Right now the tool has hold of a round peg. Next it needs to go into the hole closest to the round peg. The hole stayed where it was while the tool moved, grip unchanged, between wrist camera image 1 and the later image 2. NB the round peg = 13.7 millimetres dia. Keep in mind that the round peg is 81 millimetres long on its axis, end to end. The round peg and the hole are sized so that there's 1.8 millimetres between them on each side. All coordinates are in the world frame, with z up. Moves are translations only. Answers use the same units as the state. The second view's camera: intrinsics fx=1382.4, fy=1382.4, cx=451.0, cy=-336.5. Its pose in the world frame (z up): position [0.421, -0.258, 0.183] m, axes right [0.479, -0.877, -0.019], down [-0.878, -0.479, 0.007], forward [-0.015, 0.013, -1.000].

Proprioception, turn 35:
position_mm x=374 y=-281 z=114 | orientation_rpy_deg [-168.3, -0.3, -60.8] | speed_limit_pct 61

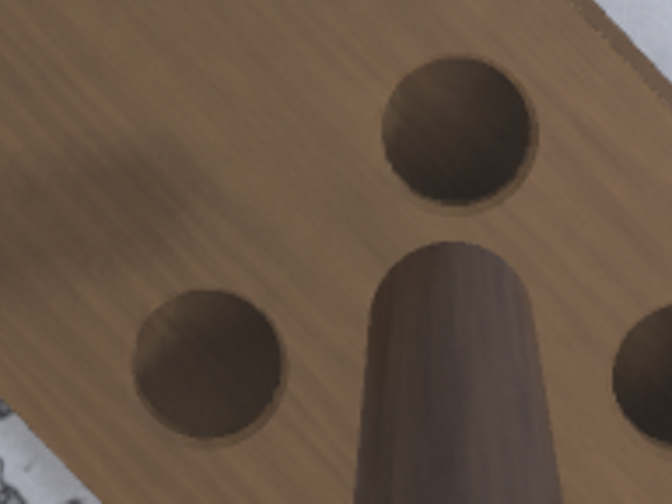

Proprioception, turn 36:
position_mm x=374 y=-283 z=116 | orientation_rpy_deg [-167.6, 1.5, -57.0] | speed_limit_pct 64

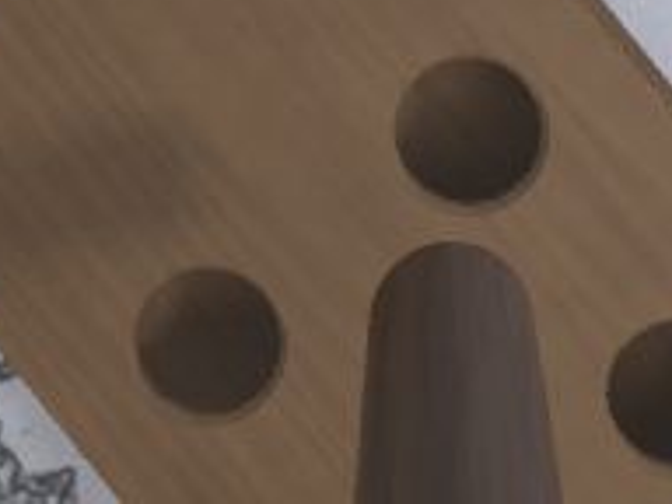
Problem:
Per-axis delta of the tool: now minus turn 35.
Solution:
x=0 y=-2 z=2
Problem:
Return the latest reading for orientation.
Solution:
[-167.6, 1.5, -57.0]
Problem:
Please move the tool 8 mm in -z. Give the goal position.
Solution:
x=374 y=-283 z=108
